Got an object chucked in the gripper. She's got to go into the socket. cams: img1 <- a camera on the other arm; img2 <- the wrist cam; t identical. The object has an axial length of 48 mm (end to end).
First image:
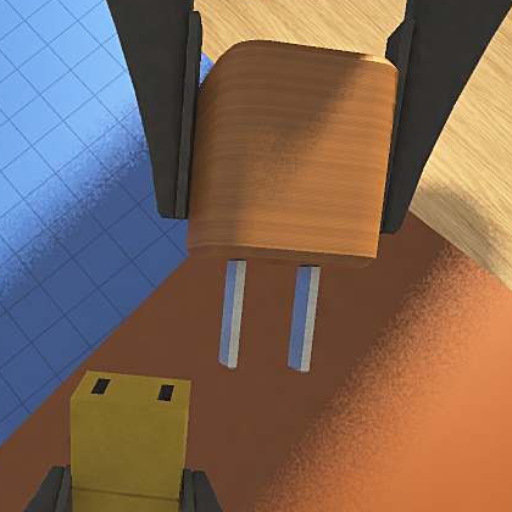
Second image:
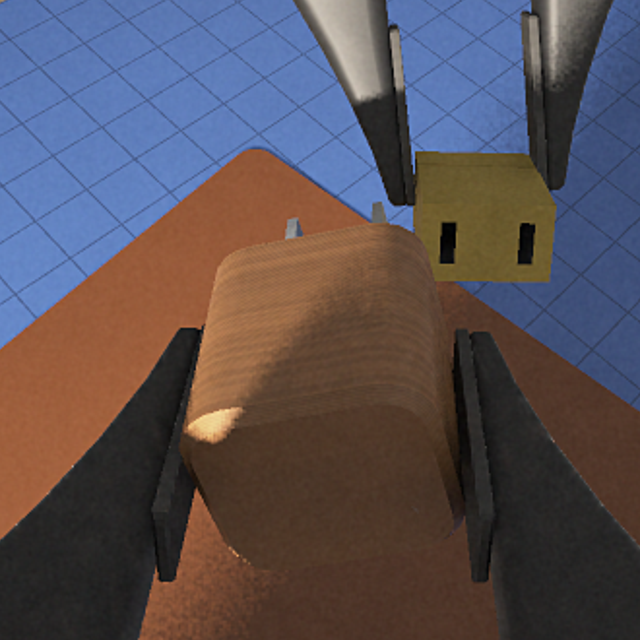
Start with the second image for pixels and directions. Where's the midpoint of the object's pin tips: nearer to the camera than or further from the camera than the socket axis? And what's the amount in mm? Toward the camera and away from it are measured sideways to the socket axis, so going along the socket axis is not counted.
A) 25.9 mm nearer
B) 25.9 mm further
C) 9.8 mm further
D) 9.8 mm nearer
D
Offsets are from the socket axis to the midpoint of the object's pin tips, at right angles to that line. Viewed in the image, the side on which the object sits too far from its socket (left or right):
Left
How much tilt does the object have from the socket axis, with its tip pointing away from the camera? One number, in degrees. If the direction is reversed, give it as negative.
-14.1
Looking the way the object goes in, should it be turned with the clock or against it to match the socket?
With it
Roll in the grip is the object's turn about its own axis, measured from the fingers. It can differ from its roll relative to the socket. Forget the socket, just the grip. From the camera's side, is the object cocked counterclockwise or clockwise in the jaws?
counterclockwise
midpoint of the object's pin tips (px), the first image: (262, 368)
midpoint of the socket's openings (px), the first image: (133, 389)
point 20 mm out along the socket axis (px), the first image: (136, 288)
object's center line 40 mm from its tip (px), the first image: (286, 126)
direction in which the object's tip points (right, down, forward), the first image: [-0.07, 0.99, 0.15]
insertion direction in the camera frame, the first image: [-0.05, 0.92, 0.38]
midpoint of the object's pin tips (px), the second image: (340, 225)
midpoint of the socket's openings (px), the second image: (487, 243)
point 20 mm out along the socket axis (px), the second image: (503, 299)
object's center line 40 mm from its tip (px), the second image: (329, 434)
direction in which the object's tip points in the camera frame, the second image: [-0.03, -0.55, 0.84]
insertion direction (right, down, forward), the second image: [-0.03, -0.33, 0.95]
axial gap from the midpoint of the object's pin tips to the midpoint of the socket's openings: 9.5 mm
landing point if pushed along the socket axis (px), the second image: (341, 203)
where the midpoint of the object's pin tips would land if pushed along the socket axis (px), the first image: (256, 416)
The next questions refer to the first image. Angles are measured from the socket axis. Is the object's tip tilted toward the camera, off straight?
Yes.
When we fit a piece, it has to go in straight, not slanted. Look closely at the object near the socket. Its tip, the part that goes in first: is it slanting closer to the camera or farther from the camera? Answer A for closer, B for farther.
A
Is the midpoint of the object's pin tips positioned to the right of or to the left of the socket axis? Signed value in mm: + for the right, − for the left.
23.2
